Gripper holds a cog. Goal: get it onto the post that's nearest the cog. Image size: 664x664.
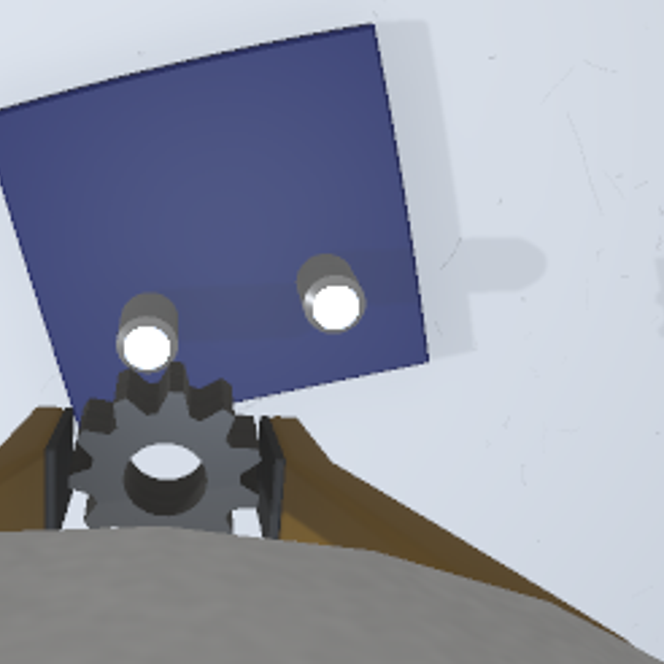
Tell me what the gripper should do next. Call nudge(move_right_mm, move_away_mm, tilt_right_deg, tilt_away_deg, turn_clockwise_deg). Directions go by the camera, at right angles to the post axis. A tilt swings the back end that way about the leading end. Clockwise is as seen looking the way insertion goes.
nudge(-4.9, -0.1, 0, 0, 0)
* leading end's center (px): [166, 445]
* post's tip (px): [146, 348]
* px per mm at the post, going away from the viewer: 4.5
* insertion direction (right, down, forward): [0.00, -0.50, 0.87]
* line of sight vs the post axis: 23 degrees
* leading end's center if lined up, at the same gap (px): [137, 443]
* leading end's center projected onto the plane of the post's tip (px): [170, 350]
